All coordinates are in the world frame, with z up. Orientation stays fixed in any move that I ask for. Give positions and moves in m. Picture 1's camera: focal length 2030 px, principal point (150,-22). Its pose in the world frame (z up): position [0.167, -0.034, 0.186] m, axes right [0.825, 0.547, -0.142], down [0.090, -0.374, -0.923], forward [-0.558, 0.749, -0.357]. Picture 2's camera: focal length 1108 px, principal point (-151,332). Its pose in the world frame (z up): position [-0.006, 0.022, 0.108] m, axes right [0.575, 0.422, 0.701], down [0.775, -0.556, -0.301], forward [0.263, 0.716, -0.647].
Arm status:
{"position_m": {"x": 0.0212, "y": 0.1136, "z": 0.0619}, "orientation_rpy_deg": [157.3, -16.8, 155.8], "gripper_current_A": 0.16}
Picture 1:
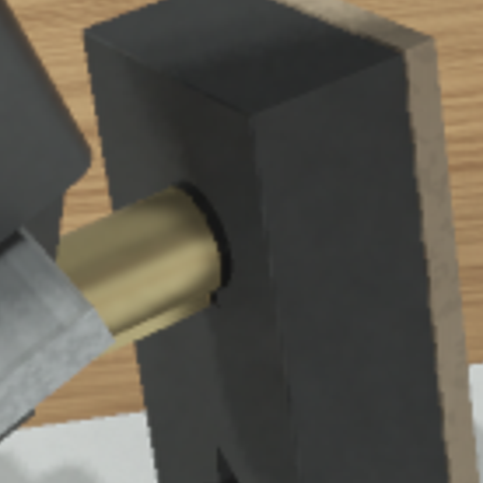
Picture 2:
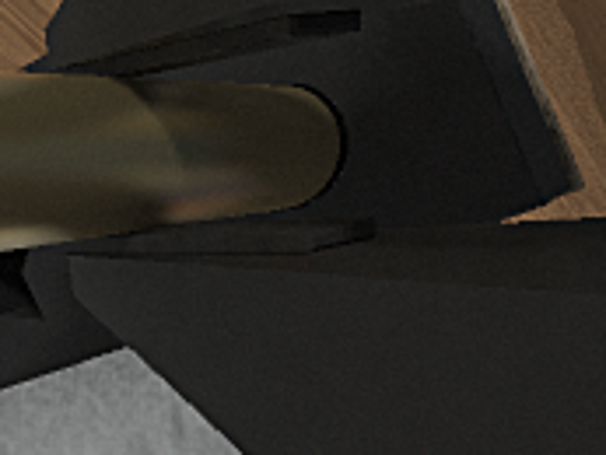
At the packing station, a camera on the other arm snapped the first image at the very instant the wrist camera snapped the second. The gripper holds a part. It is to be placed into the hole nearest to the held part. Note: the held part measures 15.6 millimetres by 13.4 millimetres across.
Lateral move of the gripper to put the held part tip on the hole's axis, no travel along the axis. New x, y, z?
{"x": 0.0212, "y": 0.1136, "z": 0.0620}
